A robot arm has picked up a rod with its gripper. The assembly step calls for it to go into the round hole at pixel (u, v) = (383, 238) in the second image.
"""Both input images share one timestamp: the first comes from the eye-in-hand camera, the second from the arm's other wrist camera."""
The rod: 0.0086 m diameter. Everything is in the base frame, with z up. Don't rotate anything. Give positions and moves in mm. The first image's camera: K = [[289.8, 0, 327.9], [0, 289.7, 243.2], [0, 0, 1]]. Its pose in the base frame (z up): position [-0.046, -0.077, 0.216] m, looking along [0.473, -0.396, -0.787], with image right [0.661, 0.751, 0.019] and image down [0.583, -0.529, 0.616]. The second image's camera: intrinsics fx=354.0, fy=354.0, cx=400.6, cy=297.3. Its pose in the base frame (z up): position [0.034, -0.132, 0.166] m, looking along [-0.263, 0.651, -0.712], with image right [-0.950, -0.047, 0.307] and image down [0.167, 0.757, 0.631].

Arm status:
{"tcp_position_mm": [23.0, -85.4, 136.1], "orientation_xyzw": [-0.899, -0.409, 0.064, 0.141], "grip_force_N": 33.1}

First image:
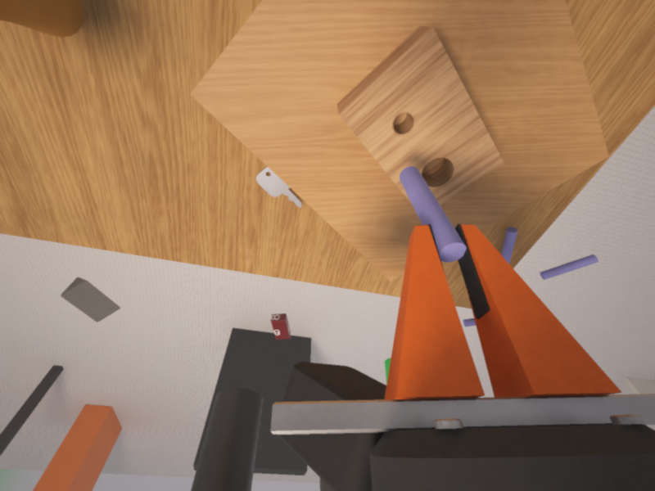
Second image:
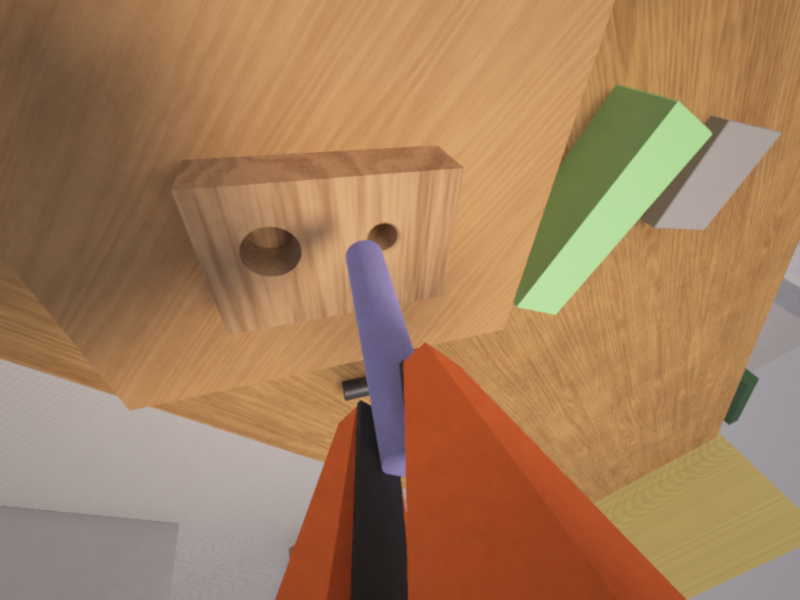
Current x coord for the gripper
23.0
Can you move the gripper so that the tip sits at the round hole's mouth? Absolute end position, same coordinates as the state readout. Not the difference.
[11.9, -75.1, 113.5]
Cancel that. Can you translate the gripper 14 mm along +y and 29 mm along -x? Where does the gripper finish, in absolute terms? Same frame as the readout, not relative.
[-6.0, -71.4, 136.1]
